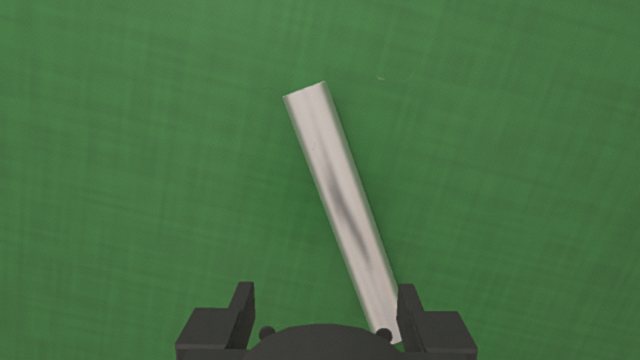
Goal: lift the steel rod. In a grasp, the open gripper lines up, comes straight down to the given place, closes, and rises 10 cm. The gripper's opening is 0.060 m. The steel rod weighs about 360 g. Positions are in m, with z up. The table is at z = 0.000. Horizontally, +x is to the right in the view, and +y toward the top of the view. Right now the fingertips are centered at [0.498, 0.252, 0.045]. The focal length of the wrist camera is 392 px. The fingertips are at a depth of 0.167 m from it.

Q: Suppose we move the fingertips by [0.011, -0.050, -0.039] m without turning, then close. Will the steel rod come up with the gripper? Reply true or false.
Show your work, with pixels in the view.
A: Open fingertips: [291, 339] and [400, 341]
Their height above the table: 0.006 m
Way in: clear.
The fingers overlap it by 0.014 m from their tips.
They only catch its edge, so the first finger pushes it aside.
Answer: false
